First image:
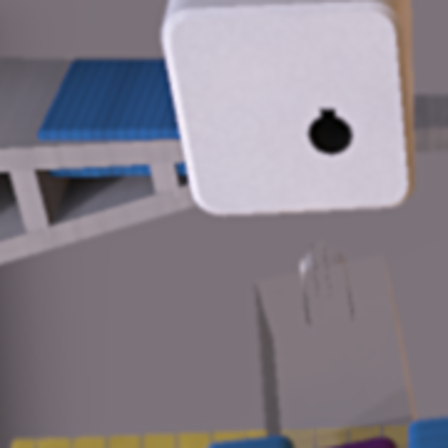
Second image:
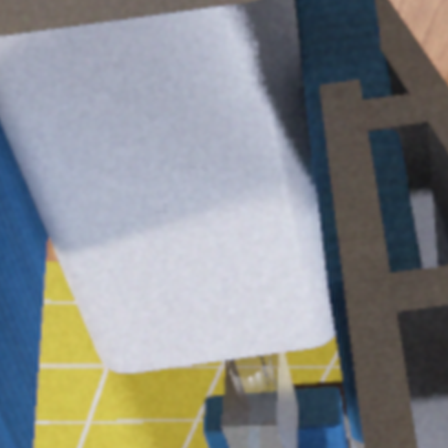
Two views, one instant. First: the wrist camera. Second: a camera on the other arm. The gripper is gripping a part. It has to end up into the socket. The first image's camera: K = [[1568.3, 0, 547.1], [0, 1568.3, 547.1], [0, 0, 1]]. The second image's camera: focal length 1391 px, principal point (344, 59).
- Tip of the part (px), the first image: (323, 266)
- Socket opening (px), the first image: (330, 134)
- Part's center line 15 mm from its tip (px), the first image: (335, 356)
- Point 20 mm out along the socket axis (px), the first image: (324, 229)
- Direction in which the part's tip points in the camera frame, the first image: [-0.17, -0.68, 0.71]
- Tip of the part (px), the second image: (245, 362)
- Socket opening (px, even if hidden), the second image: (192, 231)
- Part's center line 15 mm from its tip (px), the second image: (260, 407)
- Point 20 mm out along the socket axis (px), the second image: (219, 326)
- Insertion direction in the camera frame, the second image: [-0.08, -0.66, -0.75]
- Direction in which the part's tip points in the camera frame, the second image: [-0.07, -0.58, -0.81]
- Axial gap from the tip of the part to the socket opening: 29.8 mm
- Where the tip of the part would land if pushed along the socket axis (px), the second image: (209, 226)
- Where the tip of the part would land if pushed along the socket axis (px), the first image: (331, 119)
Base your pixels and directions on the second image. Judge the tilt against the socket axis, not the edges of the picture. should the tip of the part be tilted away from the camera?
yes
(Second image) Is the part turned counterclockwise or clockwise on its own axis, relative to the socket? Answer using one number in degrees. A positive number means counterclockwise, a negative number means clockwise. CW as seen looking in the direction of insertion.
7
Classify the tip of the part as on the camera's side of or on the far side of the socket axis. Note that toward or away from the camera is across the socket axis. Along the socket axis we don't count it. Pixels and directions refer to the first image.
Camera's side
